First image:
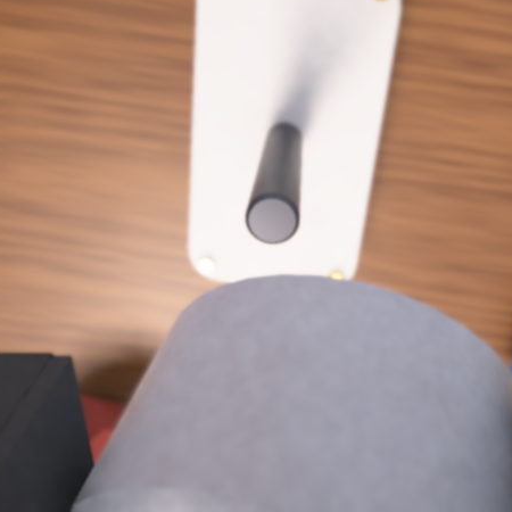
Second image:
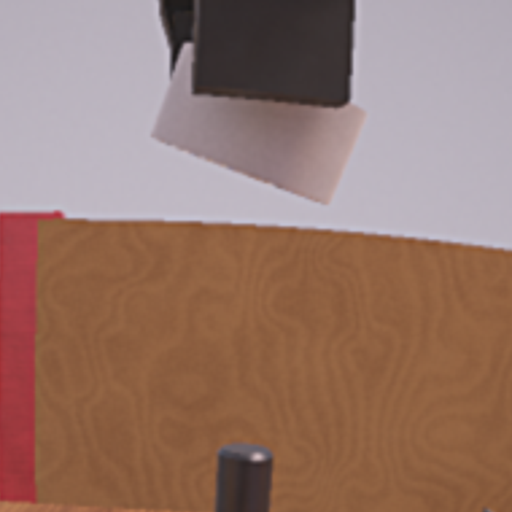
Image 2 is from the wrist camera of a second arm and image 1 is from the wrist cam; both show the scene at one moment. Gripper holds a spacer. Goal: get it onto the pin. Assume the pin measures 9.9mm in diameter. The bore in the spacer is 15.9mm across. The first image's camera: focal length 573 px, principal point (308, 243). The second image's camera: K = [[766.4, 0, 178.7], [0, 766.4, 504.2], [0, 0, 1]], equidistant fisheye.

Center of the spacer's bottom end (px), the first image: (336, 402)
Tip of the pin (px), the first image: (272, 221)
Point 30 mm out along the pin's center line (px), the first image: (258, 312)
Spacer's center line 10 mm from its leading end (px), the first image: (311, 505)
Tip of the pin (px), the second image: (245, 448)
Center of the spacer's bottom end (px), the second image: (240, 168)
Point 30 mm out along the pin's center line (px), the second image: (255, 274)
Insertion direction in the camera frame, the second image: [-0.04, 0.96, 0.29]
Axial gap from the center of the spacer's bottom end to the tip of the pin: 49 mm
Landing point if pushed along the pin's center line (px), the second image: (227, 437)
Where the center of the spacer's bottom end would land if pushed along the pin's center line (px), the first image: (323, 211)

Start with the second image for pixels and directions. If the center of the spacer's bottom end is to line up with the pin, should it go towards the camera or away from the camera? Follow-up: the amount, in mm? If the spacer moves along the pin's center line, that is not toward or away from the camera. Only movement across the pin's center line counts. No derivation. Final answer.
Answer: 8 mm towards

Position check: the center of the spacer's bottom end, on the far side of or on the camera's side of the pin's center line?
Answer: Far side

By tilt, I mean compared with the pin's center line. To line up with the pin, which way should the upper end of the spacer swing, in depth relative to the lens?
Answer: Away from the lens

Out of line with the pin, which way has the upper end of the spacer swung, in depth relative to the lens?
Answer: Toward the lens

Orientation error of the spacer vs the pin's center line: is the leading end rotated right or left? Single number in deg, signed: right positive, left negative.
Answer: -19
